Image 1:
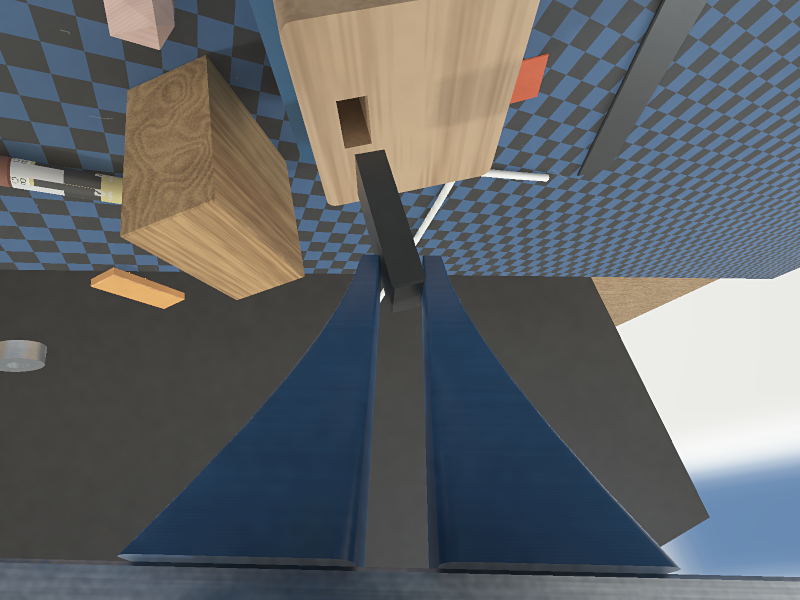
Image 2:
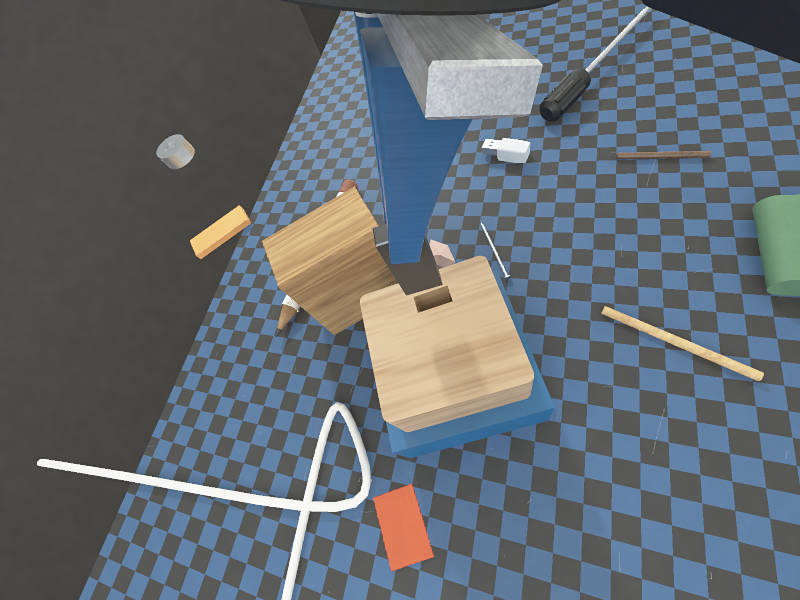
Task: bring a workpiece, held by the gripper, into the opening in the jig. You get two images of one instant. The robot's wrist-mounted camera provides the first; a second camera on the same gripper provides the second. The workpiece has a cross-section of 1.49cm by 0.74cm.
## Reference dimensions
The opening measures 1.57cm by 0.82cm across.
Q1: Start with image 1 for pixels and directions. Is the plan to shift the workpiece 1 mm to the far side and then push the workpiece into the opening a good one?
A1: Not yet. That move goes the wrong way. Twist the workpiece 3.3° counterclockwise, as seen from its back end. Move the workpiece 1 mm to the near side. Then guide it straight in.
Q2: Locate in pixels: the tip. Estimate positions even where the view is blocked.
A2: (369, 172)
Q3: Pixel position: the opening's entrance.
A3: (355, 123)
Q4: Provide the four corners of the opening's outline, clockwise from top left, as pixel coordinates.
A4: (335, 101), (367, 95), (372, 143), (344, 148)
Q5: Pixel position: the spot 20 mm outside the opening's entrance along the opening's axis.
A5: (370, 179)
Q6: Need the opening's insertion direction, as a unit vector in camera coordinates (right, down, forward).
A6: [-0.23, -0.90, 0.38]
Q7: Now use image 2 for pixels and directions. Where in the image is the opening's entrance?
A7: (432, 299)
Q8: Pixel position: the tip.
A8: (422, 282)
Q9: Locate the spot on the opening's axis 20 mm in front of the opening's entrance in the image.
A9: (423, 276)
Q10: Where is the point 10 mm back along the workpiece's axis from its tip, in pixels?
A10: (416, 270)
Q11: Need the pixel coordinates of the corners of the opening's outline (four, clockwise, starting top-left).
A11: (413, 296), (447, 285), (452, 301), (417, 312)
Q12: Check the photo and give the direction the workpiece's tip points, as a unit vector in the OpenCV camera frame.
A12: [0.28, 0.39, 0.87]
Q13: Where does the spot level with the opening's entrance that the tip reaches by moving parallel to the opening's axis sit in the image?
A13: (430, 300)
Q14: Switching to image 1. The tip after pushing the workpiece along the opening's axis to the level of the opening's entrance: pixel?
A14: (357, 126)
